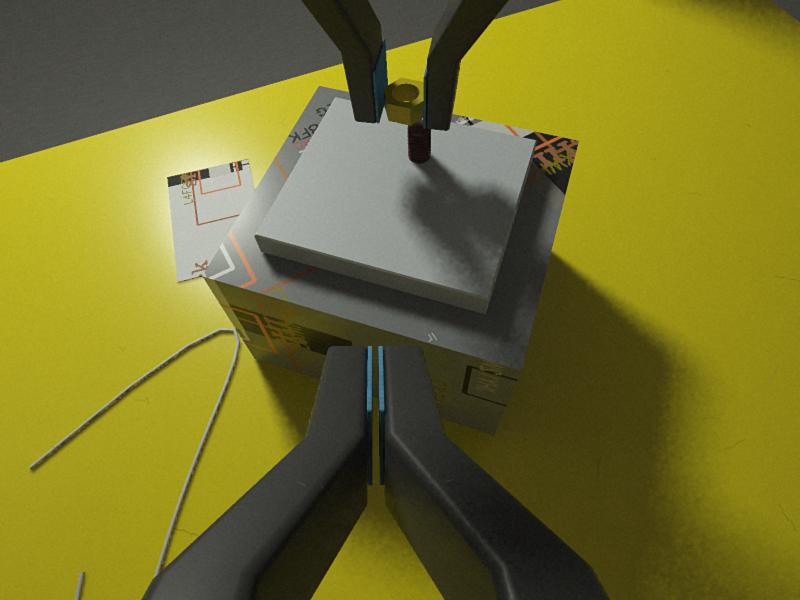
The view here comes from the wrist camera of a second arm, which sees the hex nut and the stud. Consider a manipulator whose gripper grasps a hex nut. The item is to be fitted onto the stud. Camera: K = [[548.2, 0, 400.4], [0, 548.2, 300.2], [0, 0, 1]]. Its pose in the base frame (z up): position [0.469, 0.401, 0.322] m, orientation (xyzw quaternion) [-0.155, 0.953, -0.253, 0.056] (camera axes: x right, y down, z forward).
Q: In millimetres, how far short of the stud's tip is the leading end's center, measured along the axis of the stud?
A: 7.1 mm
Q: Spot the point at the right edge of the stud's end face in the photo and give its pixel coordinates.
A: [431, 126]
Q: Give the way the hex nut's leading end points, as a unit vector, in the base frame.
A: [0.00, 0.01, -1.00]
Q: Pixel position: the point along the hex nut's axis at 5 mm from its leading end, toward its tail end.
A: [405, 100]
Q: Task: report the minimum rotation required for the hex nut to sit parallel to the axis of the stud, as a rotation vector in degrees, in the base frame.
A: [-1, 0, 0]
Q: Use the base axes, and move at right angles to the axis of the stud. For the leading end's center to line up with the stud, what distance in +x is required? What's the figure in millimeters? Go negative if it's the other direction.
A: -5.4
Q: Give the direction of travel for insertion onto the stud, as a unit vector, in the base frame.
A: [0.00, 0.00, -1.00]
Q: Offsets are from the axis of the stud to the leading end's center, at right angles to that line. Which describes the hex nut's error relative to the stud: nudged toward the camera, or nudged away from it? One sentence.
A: It's nudged away from the camera.
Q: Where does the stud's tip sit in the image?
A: [419, 126]
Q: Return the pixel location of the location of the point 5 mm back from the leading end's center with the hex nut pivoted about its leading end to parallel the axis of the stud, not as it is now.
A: [405, 100]
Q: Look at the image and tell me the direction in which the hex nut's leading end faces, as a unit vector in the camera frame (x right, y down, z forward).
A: [0.03, 0.51, 0.86]
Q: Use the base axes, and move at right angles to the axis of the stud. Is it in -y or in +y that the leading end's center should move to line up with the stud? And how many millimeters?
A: 0.3 mm -y
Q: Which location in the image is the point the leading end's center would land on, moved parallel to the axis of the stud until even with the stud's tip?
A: [406, 124]
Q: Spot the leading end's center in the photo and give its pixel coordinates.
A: [406, 110]
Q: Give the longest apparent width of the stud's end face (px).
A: 23
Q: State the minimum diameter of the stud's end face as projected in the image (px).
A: 16
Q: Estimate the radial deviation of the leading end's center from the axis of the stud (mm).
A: 5.4
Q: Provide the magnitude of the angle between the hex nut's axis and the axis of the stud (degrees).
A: 1
